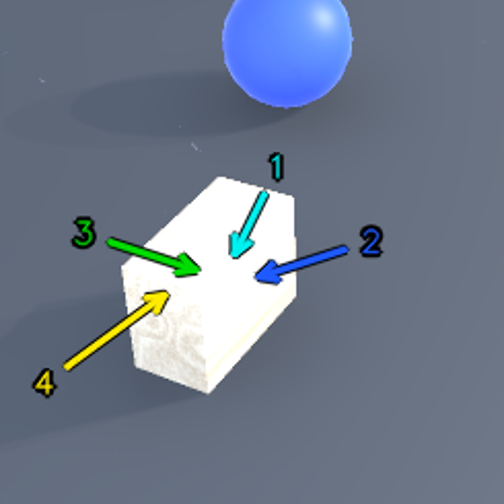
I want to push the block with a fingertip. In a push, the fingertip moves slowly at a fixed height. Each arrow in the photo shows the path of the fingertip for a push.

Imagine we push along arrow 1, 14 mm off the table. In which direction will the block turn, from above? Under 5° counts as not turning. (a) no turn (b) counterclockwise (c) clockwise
a
